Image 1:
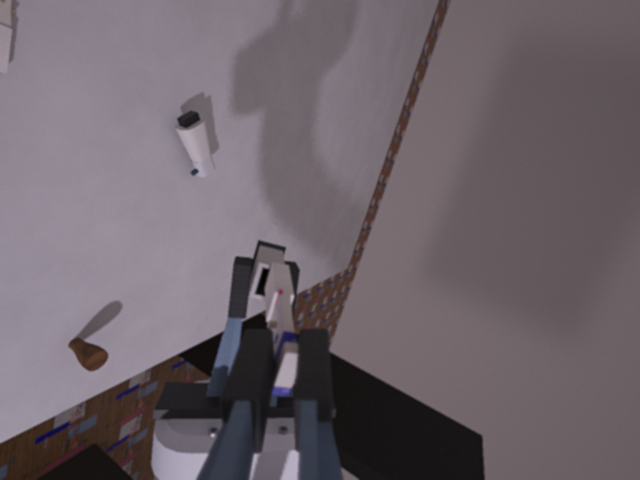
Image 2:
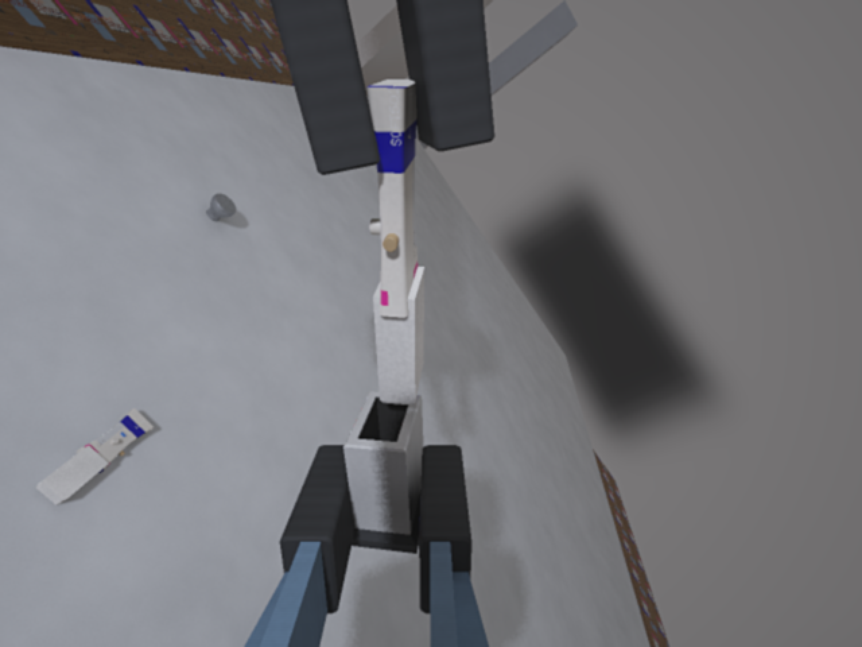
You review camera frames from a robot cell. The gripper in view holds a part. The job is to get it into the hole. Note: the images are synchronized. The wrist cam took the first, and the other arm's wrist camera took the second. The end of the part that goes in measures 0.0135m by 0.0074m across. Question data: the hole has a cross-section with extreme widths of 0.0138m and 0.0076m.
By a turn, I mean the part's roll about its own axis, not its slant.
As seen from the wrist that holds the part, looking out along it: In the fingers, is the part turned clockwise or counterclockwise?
Clockwise
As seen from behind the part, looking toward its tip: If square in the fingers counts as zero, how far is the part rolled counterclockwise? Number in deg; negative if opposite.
-17
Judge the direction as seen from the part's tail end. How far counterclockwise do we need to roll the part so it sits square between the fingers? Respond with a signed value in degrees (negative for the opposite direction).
17
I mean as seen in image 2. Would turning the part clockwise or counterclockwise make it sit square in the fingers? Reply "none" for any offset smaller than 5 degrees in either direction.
Counterclockwise
